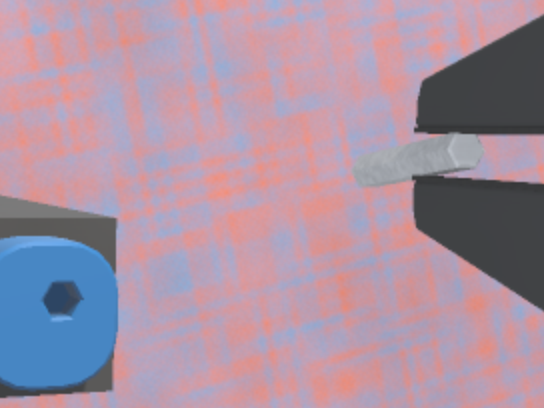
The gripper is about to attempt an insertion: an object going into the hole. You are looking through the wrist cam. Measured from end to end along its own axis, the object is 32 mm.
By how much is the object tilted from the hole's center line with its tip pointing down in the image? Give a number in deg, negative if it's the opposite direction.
5
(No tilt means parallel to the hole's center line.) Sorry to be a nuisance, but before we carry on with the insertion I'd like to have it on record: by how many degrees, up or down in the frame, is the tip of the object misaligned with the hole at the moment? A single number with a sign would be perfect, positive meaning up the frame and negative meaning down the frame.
-5°
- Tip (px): [366, 171]
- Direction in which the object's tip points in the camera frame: [-0.34, 0.07, 0.94]
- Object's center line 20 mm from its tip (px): [425, 158]
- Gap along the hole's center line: 34.1 mm
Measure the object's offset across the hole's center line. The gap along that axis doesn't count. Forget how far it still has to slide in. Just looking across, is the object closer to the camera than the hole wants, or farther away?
farther away
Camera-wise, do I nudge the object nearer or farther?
nearer
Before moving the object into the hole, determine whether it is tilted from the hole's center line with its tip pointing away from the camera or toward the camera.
Away
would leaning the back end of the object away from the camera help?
yes
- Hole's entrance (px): [62, 300]
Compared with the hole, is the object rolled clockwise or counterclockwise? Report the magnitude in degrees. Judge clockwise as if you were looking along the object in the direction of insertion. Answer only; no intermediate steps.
1° clockwise
